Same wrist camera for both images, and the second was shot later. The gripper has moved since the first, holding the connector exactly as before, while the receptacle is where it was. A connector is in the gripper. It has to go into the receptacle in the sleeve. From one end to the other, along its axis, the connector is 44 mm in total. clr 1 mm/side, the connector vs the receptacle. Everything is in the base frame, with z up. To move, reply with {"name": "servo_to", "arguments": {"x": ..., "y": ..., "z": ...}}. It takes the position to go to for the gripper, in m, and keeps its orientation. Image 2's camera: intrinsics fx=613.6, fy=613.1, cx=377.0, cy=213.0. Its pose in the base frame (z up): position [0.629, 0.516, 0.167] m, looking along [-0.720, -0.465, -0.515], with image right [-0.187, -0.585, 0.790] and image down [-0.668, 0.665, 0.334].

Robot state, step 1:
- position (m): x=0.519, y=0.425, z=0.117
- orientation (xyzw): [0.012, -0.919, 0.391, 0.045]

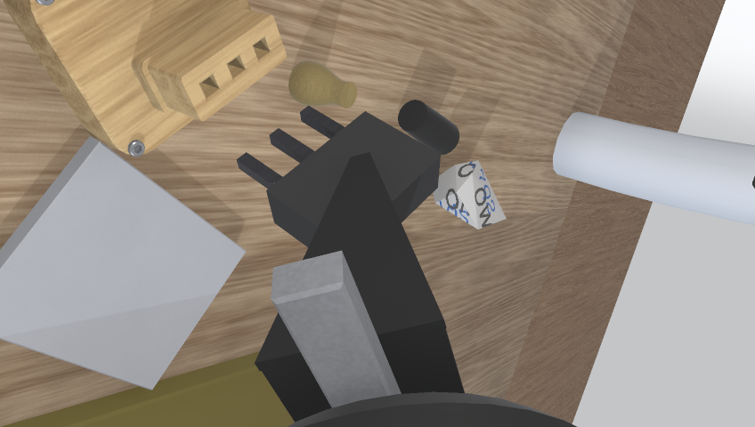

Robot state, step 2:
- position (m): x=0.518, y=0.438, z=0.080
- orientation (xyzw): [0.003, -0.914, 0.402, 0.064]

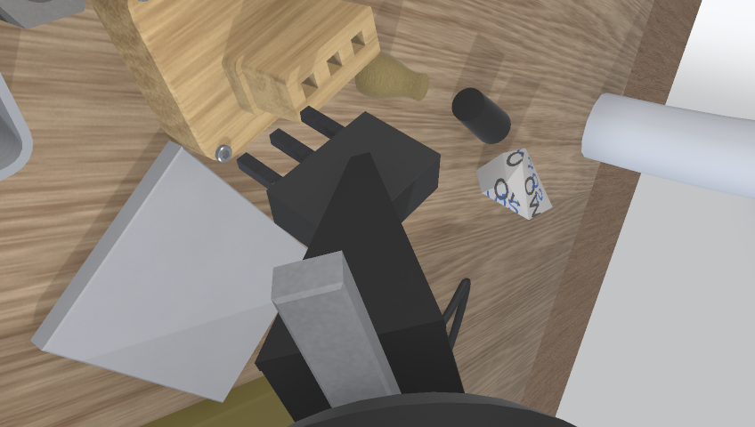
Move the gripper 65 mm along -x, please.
{"name": "servo_to", "arguments": {"x": 0.453, "y": 0.438, "z": 0.080}}

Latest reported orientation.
[0.003, -0.914, 0.402, 0.064]
